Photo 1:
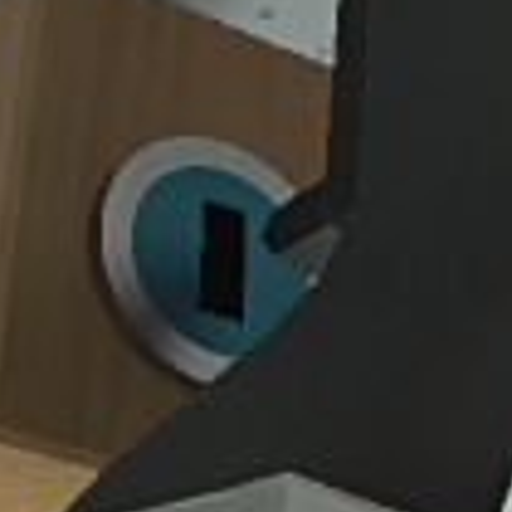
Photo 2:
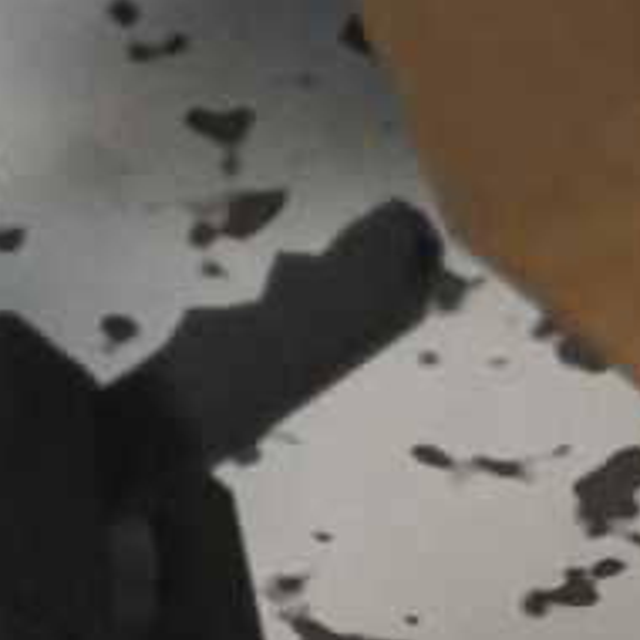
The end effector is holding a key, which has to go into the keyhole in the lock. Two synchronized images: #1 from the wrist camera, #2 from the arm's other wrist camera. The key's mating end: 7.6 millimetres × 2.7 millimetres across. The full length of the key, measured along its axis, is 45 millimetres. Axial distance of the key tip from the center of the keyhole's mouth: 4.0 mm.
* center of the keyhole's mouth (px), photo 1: x=222, y=261
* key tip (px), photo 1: x=282, y=238
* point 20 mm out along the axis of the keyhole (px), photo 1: x=415, y=143
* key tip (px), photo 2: x=421, y=221
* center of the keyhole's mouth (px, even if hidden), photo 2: x=515, y=205
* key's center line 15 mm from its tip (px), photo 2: x=206, y=381
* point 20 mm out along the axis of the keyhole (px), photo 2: x=216, y=414
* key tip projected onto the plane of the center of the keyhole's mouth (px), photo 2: x=486, y=174
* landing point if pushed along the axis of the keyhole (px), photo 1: x=247, y=258
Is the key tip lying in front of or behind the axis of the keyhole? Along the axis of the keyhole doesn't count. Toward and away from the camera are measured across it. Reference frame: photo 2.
in front
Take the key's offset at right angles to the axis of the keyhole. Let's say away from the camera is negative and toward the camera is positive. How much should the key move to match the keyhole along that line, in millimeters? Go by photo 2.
-0.6 mm
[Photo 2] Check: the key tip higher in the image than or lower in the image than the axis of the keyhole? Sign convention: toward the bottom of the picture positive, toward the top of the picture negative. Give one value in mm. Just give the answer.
-1.9
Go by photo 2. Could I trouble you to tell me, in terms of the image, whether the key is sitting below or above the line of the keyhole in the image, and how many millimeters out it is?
Above, 1.9 mm
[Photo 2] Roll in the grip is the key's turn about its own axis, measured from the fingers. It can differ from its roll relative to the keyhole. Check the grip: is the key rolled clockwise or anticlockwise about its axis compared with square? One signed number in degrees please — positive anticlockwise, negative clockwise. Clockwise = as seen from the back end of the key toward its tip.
-14
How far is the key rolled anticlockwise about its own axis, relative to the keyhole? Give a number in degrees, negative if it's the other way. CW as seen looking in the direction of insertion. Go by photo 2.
-18
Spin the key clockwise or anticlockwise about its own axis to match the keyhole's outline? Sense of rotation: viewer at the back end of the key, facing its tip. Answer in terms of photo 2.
anticlockwise
